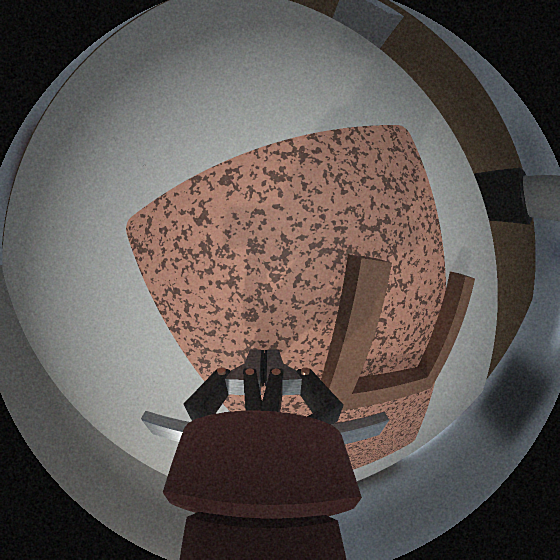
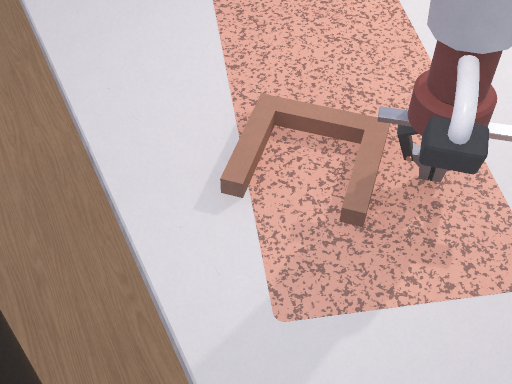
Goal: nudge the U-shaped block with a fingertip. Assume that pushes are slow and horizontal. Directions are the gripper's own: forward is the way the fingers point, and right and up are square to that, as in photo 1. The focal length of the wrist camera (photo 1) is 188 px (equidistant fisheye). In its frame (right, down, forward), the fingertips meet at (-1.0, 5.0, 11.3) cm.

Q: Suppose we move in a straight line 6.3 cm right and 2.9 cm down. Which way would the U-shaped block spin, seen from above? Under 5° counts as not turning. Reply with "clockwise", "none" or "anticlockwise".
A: anticlockwise
